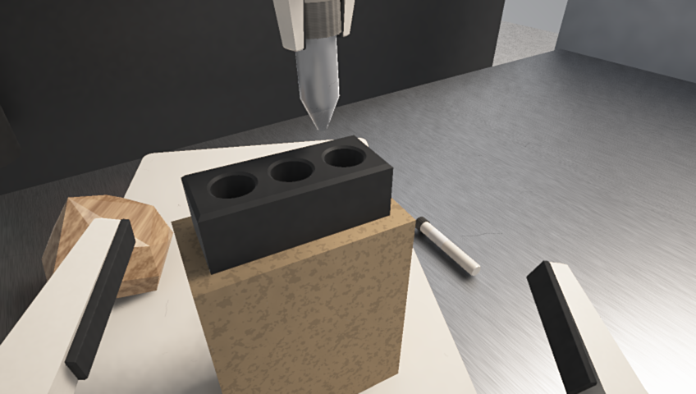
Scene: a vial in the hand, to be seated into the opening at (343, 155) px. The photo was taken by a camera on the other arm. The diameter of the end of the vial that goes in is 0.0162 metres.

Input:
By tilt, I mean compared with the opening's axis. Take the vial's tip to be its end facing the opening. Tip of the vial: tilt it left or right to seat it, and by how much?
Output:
Left by 2.0°

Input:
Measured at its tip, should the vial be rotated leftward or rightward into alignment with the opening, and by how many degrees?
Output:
Leftward, 2.0°

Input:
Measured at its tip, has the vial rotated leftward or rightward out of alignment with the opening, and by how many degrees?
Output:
Rightward, 2.0°

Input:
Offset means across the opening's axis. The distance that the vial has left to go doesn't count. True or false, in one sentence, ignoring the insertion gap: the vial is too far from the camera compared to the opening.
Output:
True, it is too far from the camera.

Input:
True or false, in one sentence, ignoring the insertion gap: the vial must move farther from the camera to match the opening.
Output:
False, it must not move farther from the camera.

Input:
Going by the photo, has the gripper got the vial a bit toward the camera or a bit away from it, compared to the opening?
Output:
A bit away from the camera, 7.6 mm.

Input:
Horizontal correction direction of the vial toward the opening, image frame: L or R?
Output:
R
